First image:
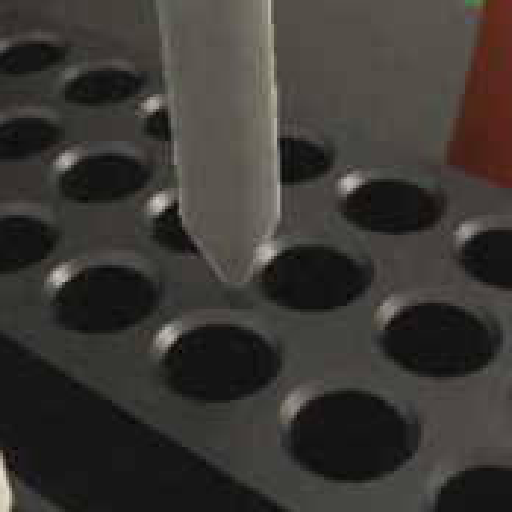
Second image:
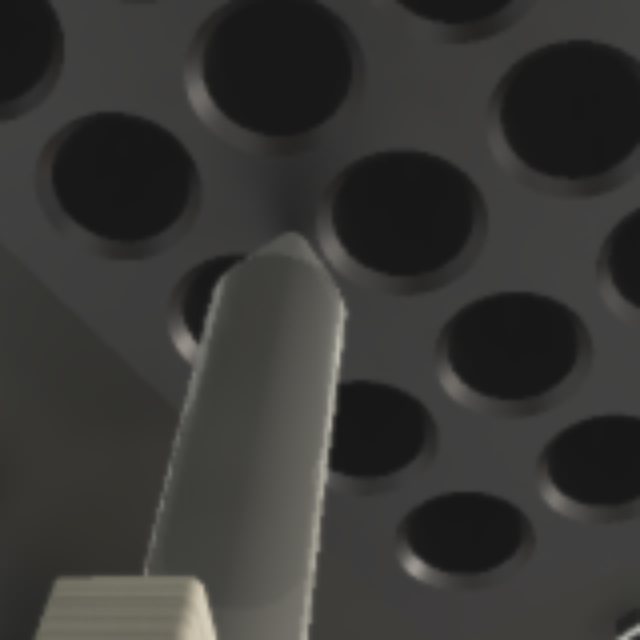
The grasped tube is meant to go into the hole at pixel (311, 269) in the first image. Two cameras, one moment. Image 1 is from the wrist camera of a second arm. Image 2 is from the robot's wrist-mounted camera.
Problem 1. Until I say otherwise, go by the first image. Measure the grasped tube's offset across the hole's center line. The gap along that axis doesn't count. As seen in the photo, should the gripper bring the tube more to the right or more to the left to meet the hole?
It should bring it more to the right.
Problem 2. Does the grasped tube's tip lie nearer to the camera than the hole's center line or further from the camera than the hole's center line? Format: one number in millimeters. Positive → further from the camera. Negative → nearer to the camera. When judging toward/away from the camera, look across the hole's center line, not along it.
-4.9
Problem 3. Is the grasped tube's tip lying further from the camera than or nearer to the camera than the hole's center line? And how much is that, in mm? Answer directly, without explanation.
Nearer, 4.9 mm
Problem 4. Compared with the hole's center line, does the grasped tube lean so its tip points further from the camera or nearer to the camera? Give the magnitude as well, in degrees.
0°
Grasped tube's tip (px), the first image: (236, 281)
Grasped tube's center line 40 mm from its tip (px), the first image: (218, 53)
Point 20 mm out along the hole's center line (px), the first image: (312, 166)
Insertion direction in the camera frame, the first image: [0.04, 0.74, 0.67]
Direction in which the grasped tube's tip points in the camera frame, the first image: [0.07, 0.73, 0.68]
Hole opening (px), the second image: (402, 225)
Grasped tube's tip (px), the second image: (291, 245)
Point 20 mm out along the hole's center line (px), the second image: (398, 326)
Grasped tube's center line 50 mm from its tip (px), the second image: (231, 562)
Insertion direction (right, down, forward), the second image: [-0.04, -0.67, 0.74]
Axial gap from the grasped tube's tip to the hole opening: 2.1 mm
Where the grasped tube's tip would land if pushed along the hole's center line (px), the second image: (293, 235)
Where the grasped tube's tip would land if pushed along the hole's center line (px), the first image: (236, 291)
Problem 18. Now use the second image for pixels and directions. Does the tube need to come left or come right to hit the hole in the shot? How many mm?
Right, 12.5 mm
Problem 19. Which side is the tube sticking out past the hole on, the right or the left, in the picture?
left
